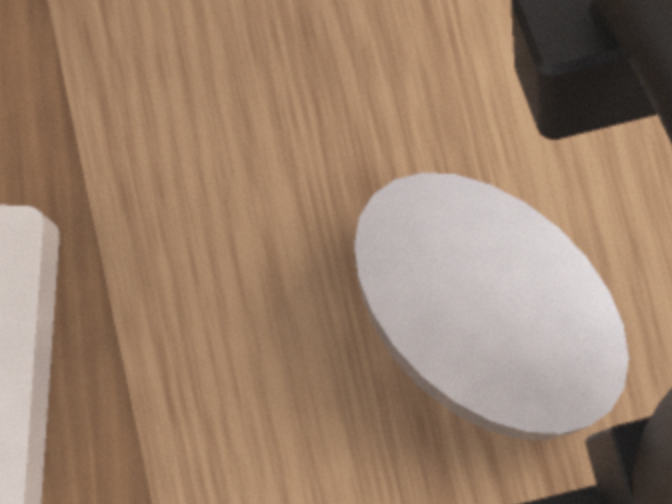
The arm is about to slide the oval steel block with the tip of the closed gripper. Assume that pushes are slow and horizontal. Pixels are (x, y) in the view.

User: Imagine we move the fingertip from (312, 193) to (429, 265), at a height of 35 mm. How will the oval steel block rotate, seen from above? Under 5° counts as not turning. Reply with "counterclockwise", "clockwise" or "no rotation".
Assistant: no rotation
